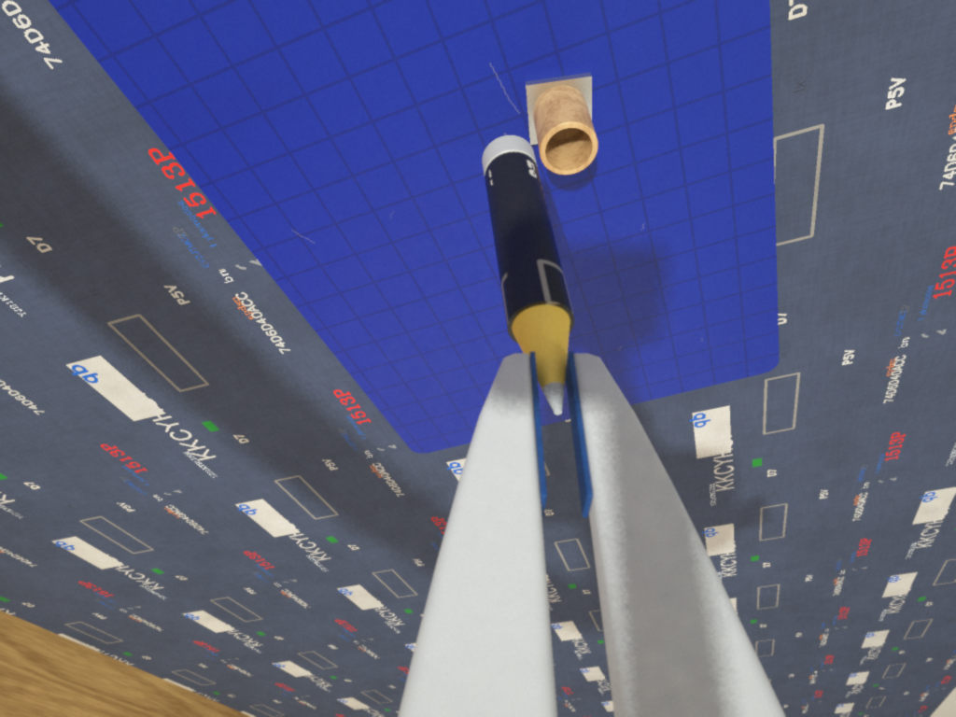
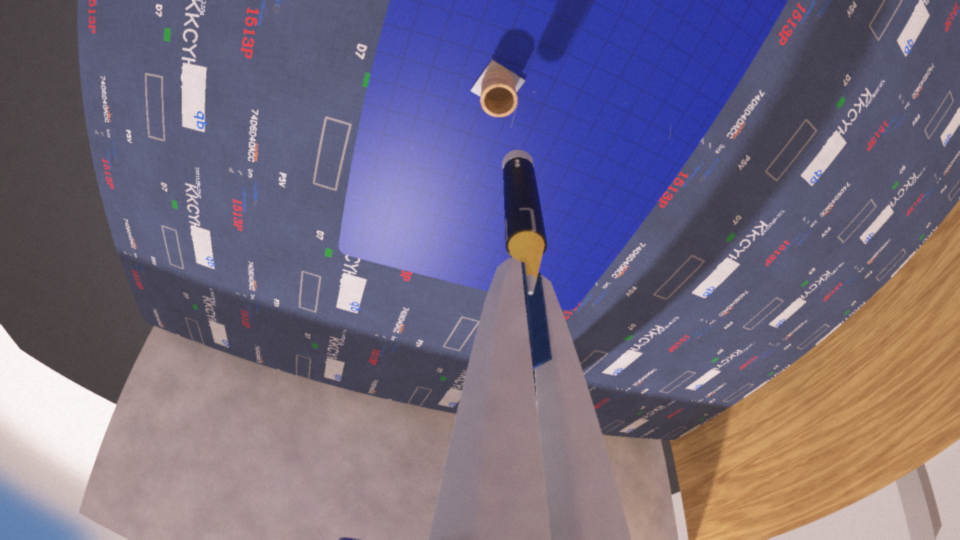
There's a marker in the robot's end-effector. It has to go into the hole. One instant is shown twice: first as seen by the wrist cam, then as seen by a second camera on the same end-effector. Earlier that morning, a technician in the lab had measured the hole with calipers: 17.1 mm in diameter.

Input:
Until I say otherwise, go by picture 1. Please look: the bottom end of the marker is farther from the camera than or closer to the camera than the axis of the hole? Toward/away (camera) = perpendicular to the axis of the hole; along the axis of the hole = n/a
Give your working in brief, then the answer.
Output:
Picture 1: leading end at [507, 157], hole at [568, 149]
Picture 2: leading end at [517, 162], hole at [499, 100]
Let g be the gap along the axis, d the offset away from picture 1's camera, and s the offset to the right in picture 1
s ≈ -20.5 mm
In picture 1 it looks -3.1 mm out along the axis: 0.52 g + 0.85 d + 0.07 s = -3.1
In picture 2 it looks 34.5 mm out along the axis: 0.35 g - 0.79 d - 0.5 s = 34.5
Solving: g = 27.2 mm, d = -18.6 mm
Answer: closer

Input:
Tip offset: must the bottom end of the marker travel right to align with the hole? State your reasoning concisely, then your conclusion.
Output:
Leading end at [507, 157], hole at [568, 149]
Gap along the axis ≈ 26.8 mm
Pushed straight in, it lands at [503, 115]
Its miss has a component of 58.8 px left
Scale that way ≈ 2.87 px/mm
Offset = 58.8 / 2.87 = 20.5 mm
Answer: yes

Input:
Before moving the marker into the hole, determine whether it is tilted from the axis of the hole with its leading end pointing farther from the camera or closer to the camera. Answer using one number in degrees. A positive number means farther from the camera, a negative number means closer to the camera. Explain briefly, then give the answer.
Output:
Leading end at [507, 157]
50 mm back along its center line: [528, 262]
If it were straight, that would be at [519, 258]
The difference has a component of 6.0 px farther from the camera
At about 2.91 px/mm, that's 6.0 / 2.91 = 2.1 mm
Its tail end leans asin(2.1 / 50) = 2° that way, so its leading end points closer to the camera
Answer: -2
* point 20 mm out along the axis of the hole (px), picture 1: [576, 180]
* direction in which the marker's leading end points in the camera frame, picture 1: [-0.08, -0.76, 0.64]
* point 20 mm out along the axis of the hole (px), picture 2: [500, 114]
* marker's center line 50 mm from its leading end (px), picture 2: [523, 213]
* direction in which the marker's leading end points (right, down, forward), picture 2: [0.03, -0.67, 0.75]
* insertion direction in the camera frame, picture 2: [0.01, -0.71, 0.71]
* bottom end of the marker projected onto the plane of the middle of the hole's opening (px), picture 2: [514, 140]
